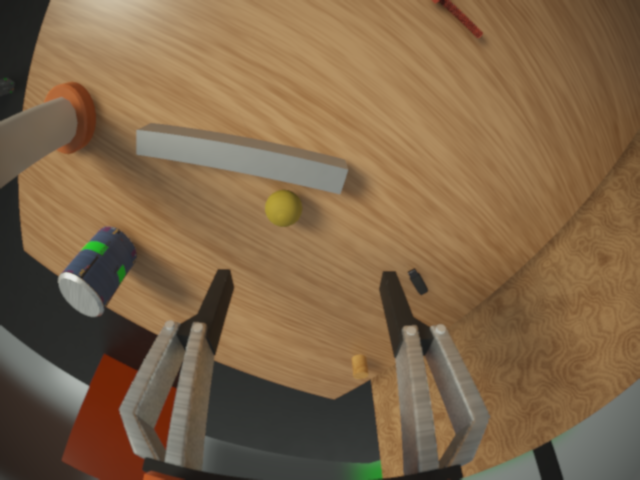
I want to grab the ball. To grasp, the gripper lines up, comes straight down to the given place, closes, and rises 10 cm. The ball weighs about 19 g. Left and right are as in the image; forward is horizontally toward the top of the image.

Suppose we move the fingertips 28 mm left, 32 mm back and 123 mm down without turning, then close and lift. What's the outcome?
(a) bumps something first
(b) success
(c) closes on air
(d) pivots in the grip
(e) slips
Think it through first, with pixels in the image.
Open fingertips: [240, 218] and [325, 219]
Their height above the table: 42 mm
Way in: clear.
Between the pads: nothing. They close 2 mm short of it.
Answer: c

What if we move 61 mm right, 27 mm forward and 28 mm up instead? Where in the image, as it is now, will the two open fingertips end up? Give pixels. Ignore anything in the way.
[344, 277] and [508, 273]

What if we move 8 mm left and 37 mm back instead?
[232, 318] and [360, 321]
